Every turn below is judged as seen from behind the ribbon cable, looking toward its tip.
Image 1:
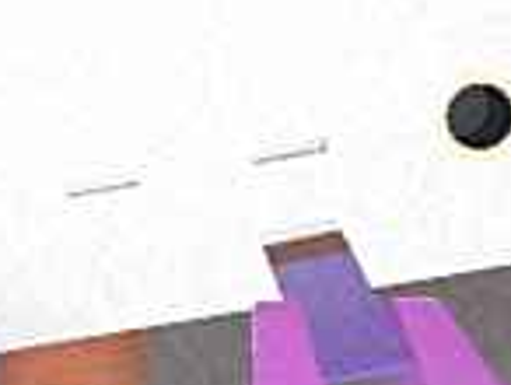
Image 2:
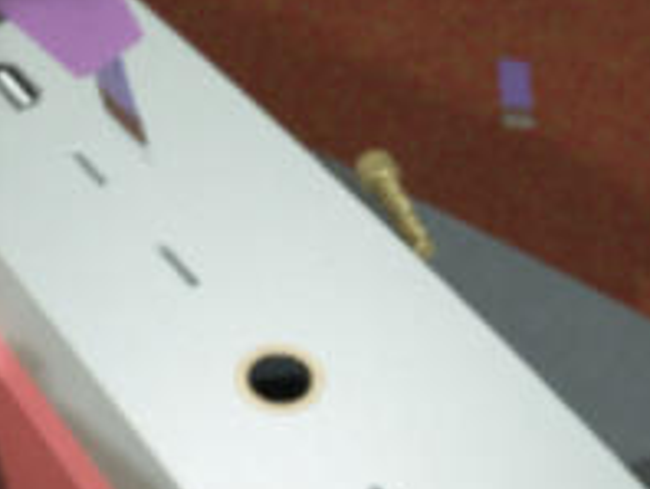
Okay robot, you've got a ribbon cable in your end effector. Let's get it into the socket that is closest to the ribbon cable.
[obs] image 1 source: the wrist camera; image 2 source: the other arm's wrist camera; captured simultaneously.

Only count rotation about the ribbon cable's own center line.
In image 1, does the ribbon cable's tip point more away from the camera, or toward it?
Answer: away
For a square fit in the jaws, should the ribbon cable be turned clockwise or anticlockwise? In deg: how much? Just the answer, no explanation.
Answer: clockwise, 12°
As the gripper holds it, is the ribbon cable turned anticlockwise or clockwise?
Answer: anticlockwise
